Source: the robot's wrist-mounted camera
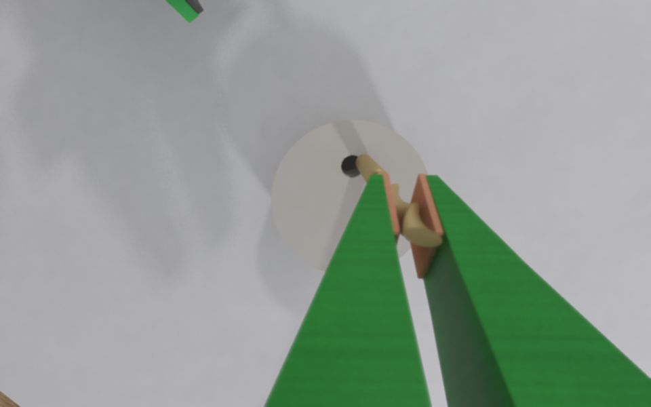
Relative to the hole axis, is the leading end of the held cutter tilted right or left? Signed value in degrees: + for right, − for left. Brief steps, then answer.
Leading end at (363, 162)
50 mm back along its center line: (381, 184)
If it were straight, that would be at (382, 178)
The difference has a component of 1.3 px left
At about 2.9 px/mm, that's 1.3 / 2.9 = 0.4 mm
Its back end leans asin(0.4 / 50) = 0° that way
Answer: 0

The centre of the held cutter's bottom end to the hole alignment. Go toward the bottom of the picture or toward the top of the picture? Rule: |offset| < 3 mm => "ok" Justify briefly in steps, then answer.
Leading end at (363, 162), hole at (352, 166)
Gap along the axis ≈ 1.8 mm
Pushed straight in, it lands at (363, 161)
Its miss has a component of 4.6 px toward the top of the picture
Scale that way ≈ 1.98 px/mm
Offset = 4.6 / 1.98 = 2.3 mm
Answer: ok

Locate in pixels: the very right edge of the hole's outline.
(363, 166)

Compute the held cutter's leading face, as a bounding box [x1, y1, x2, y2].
[357, 155, 370, 168]

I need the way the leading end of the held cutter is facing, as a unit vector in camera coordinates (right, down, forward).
[0.01, -0.28, 0.96]

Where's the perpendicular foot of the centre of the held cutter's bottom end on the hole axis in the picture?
(352, 166)
